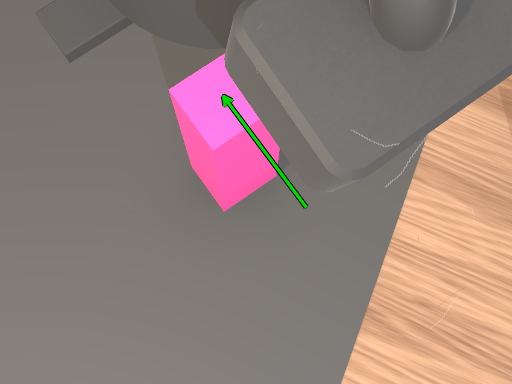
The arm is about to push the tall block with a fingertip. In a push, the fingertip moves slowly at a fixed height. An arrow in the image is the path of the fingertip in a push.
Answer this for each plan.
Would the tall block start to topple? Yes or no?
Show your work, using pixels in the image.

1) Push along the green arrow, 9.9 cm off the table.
Center of mass: (230, 139)
Path: (305, 206) to (223, 96)
The push is 9.9 cm up, and the edge of the base is 1.5 cm past the center of mass.
Tipping takes table friction over about 0.2, and most tables have more.
Answer: Yes
